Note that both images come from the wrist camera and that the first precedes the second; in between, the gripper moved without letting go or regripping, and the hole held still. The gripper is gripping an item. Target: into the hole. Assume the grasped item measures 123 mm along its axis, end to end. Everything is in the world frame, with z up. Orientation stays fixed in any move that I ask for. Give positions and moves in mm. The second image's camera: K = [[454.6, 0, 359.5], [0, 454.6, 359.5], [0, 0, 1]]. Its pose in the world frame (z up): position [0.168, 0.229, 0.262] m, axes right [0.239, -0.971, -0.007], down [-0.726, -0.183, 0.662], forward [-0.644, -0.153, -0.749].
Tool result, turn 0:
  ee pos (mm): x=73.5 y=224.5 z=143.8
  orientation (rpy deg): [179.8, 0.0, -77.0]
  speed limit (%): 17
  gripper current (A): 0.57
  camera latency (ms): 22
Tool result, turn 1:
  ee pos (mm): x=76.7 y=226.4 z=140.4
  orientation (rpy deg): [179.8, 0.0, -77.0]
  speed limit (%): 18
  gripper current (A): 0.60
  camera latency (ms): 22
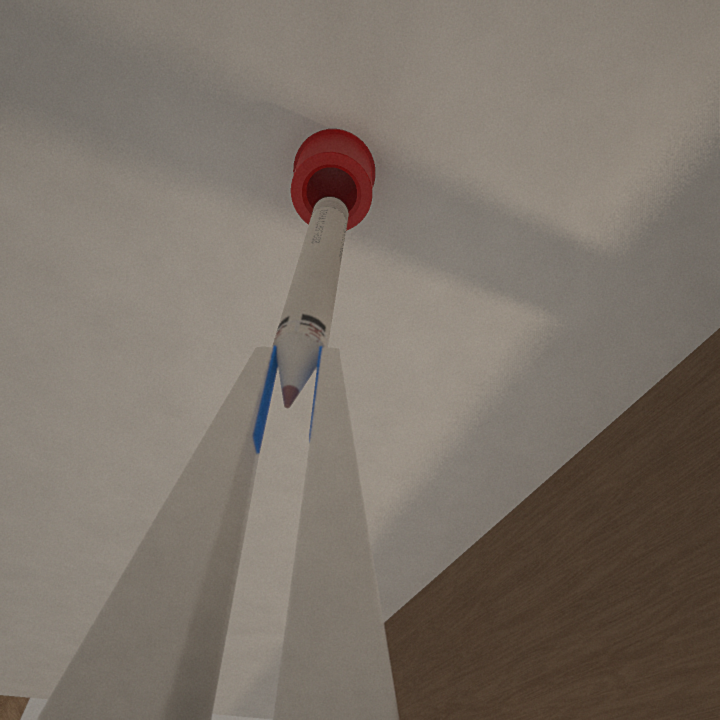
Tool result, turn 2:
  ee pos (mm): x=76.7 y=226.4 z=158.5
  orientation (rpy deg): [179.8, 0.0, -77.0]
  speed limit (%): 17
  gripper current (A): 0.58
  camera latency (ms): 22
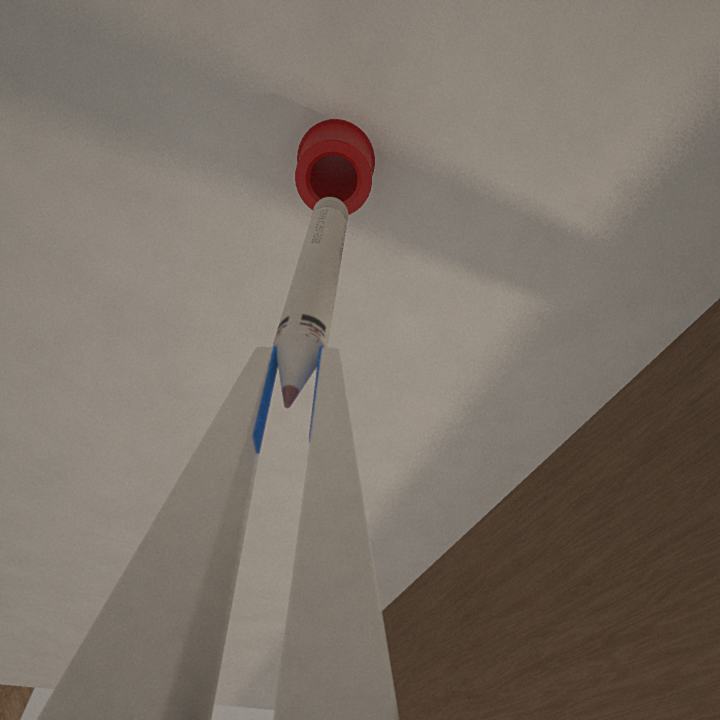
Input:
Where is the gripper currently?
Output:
x=76.7 y=226.4 z=158.5
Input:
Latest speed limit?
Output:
17%
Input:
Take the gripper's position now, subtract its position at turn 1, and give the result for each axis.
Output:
x=0.0 y=0.0 z=18.1
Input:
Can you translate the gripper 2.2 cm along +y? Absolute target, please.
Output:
x=76.7 y=248.4 z=158.5
